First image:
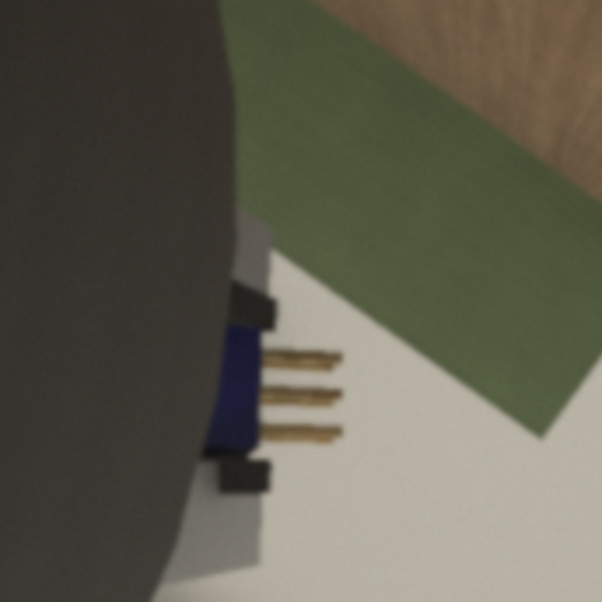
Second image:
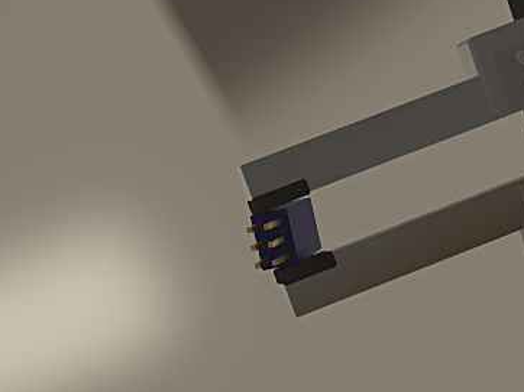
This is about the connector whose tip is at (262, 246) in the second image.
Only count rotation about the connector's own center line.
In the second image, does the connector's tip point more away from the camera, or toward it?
Toward
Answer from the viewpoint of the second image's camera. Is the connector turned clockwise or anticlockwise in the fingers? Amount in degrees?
Clockwise, 8°
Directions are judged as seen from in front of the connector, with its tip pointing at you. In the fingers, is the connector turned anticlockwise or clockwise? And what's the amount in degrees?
Clockwise, 8°
